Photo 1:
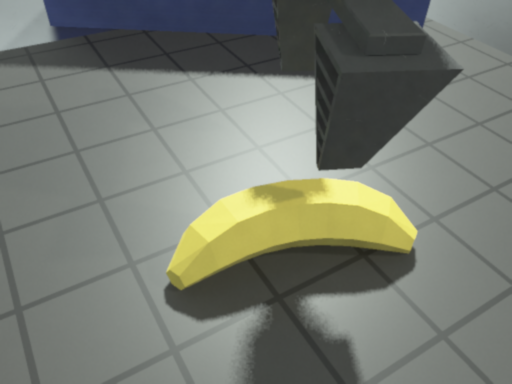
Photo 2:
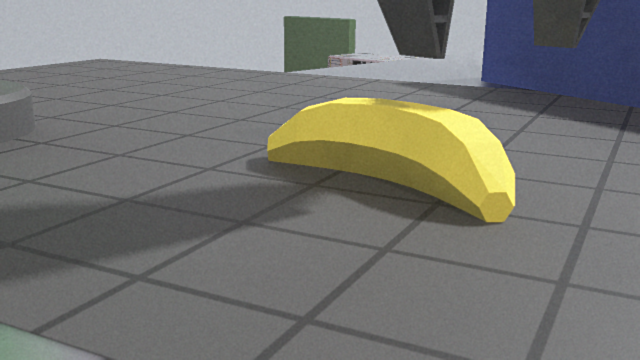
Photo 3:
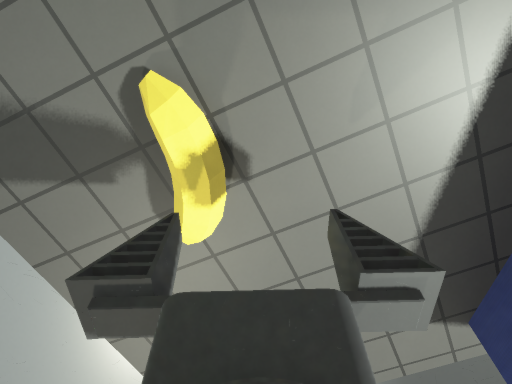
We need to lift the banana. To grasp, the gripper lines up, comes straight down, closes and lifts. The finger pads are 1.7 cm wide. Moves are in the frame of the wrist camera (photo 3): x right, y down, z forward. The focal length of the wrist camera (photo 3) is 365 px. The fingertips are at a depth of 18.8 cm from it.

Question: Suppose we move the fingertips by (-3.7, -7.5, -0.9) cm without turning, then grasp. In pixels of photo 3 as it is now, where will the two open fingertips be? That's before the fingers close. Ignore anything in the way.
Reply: (101, 74) and (256, 71)

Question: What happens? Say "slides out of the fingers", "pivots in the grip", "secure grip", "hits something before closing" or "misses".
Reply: slides out of the fingers

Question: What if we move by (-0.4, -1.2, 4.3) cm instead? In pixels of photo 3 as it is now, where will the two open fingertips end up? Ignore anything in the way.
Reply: (188, 200) and (309, 197)
